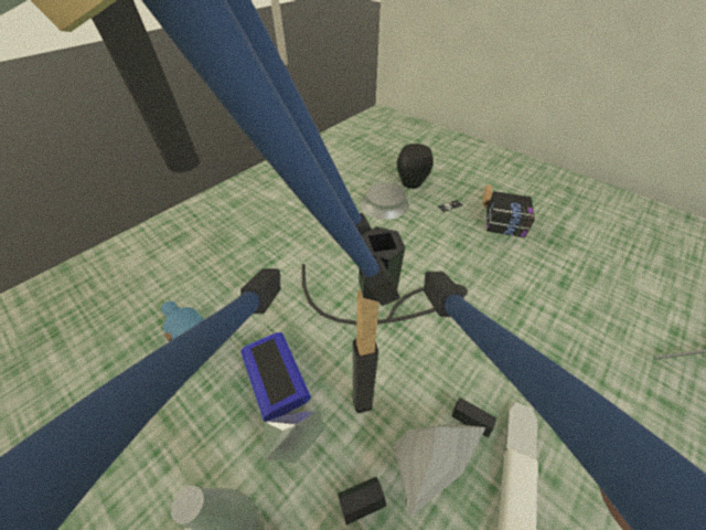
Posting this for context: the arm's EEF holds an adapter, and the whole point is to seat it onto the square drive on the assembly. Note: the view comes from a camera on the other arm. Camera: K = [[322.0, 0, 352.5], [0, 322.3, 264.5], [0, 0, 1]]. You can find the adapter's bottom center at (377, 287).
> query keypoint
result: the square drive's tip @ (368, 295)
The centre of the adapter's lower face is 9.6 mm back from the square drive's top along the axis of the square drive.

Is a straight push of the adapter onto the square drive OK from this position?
No. Shift the adapter 4 mm left and 1 mm to the far side. Then push it straight on.

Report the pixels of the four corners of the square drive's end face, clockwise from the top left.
(356, 290), (374, 287), (379, 301), (361, 305)

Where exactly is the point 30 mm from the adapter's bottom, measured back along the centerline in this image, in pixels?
(382, 243)

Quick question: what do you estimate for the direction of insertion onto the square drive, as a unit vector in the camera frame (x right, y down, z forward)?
[0.00, 0.66, 0.75]

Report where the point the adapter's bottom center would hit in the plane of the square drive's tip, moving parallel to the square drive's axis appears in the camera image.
(376, 298)

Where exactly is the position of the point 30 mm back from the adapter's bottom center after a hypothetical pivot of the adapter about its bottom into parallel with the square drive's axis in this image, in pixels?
(381, 242)
